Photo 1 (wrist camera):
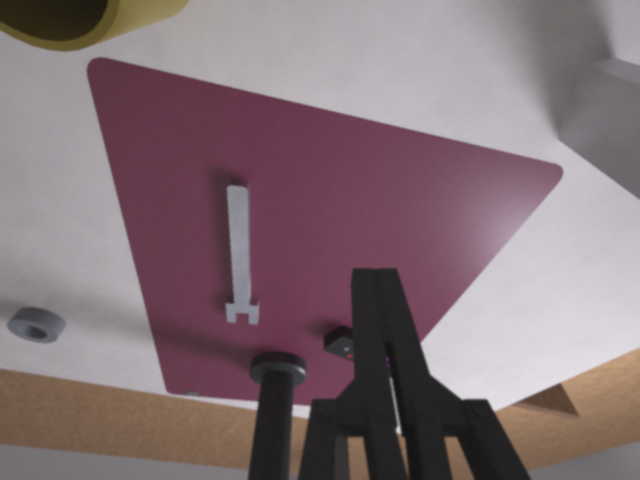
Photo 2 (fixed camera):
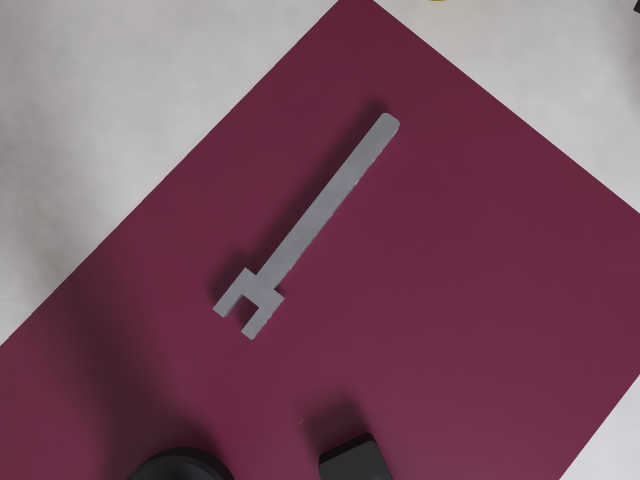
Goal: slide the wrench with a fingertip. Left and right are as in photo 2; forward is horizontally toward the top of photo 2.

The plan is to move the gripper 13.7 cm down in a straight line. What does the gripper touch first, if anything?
Nothing
